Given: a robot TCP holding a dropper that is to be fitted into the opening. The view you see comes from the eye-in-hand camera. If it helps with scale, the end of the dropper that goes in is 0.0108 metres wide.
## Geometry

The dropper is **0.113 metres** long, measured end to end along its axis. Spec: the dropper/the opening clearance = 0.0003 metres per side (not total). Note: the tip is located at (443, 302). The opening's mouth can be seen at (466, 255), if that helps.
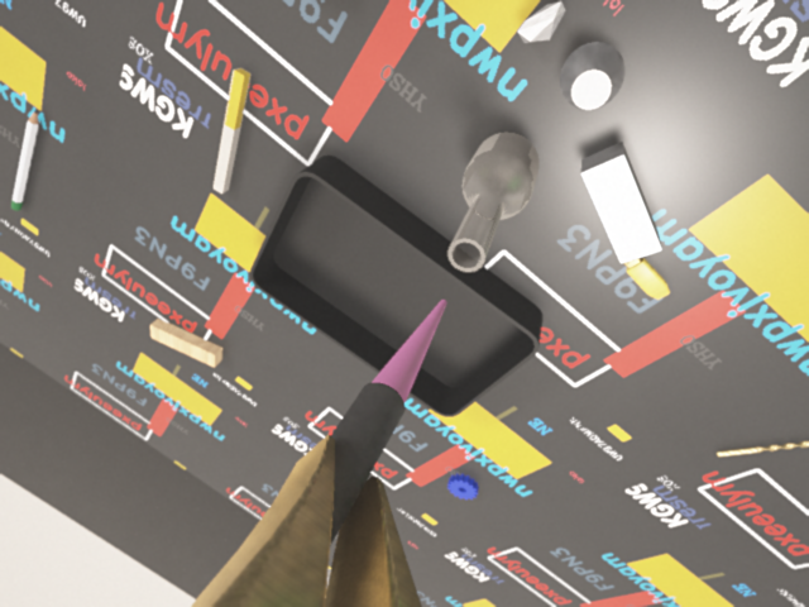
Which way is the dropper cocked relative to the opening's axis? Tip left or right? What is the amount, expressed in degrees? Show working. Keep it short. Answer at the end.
Tip at (443, 302)
50 mm back along its center line: (378, 408)
If it were straight, that would be at (395, 411)
The difference has a component of 16.6 px left
At about 3.91 px/mm, that's 16.6 / 3.91 = 4.2 mm
Its back end leans asin(4.2 / 50) = 5° that way, so its tip points right
=> Right, 5 degrees

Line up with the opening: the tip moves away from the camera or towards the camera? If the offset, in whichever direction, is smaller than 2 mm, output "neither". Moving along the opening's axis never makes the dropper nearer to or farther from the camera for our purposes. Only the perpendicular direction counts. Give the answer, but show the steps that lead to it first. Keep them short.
Tip at (443, 302), opening at (466, 255)
Gap along the axis ≈ 32.0 mm
Pushed straight in, it lands at (464, 255)
Its miss has a component of 1.1 px away from the camera
Scale that way ≈ 2.23 px/mm
Offset = 1.1 / 2.23 = 0.5 mm
=> neither

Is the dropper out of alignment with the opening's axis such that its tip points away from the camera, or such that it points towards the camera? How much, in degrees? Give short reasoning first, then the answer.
Tip at (443, 302)
50 mm back along its center line: (378, 408)
If it were straight, that would be at (395, 411)
The difference has a component of 4.9 px away from the camera
At about 2.47 px/mm, that's 4.9 / 2.47 = 2.0 mm
Its back end leans asin(2.0 / 50) = 2° that way, so its tip points towards the camera
=> Towards, 2 degrees

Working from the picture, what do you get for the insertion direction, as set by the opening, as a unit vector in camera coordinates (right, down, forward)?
[0.31, -0.56, 0.77]

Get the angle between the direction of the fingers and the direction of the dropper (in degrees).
33 degrees

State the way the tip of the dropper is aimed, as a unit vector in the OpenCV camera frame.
[0.40, -0.55, 0.73]

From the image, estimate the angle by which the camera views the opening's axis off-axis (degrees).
31 degrees

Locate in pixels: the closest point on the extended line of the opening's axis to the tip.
(446, 301)
